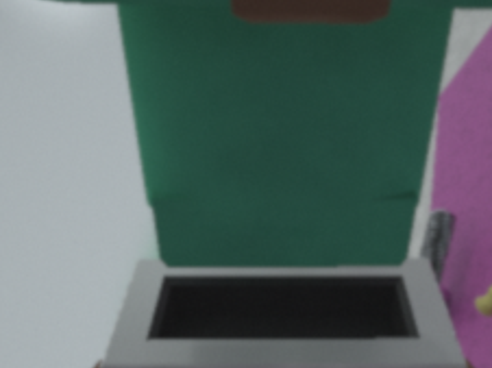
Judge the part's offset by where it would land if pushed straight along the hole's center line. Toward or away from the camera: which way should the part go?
Toward the camera
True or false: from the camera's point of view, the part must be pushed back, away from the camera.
False
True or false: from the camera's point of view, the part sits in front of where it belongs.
False
